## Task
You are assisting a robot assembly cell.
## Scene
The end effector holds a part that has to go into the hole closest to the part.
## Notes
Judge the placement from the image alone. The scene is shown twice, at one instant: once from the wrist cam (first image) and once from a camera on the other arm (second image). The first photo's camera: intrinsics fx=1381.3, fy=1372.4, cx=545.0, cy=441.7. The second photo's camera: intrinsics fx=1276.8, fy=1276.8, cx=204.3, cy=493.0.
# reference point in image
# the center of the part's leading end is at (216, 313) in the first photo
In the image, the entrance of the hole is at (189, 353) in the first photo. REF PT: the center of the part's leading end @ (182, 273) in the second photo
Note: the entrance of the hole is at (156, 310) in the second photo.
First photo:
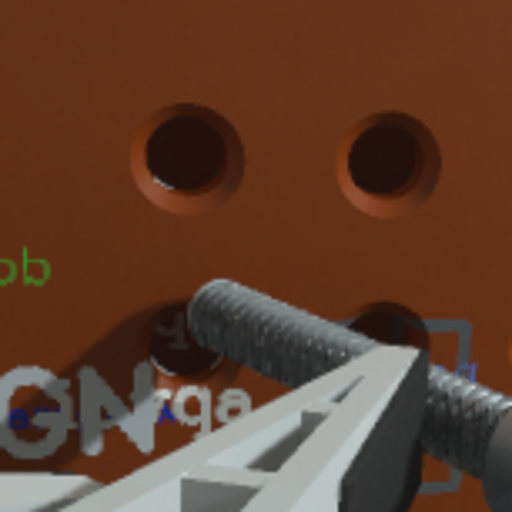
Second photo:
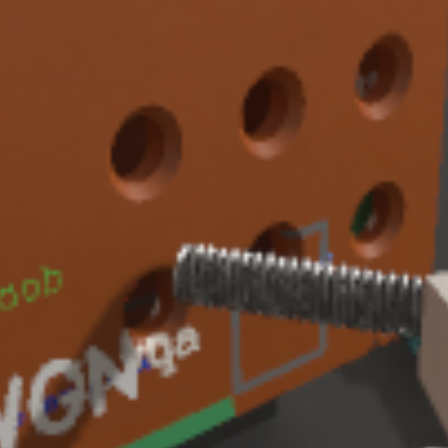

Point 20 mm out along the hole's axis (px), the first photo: (204, 403)
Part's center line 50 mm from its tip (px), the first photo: (472, 428)
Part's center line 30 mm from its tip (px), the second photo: (360, 299)
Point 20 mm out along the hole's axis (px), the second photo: (236, 351)
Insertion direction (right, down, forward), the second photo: [-0.65, -0.41, 0.64]
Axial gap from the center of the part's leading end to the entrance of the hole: 4 mm
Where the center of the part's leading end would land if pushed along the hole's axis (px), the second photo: (168, 266)
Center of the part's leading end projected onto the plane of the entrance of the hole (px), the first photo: (213, 305)

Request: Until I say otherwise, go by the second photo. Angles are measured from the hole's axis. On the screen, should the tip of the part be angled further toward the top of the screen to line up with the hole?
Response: Yes

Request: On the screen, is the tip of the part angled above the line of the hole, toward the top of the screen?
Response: No

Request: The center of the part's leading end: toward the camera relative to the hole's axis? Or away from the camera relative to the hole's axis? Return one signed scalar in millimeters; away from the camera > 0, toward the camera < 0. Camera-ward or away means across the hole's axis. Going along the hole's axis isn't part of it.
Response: -2

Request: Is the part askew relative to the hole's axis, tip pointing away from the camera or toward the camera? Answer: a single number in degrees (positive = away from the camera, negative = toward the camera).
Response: -23

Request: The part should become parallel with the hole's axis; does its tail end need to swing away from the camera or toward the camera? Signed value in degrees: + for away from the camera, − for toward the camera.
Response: -23

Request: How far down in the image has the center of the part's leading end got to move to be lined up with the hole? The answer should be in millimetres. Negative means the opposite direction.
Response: 7

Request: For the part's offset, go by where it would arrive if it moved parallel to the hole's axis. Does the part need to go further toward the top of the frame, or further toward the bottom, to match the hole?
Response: Further toward the bottom
